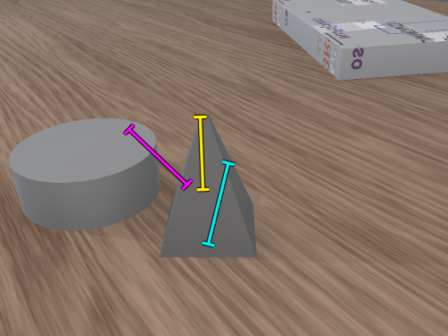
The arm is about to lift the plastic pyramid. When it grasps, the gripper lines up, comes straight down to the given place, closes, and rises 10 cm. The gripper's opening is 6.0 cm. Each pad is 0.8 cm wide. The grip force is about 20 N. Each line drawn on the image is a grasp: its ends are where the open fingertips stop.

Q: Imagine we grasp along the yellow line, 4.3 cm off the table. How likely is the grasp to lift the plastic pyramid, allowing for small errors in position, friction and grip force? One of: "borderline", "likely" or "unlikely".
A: likely
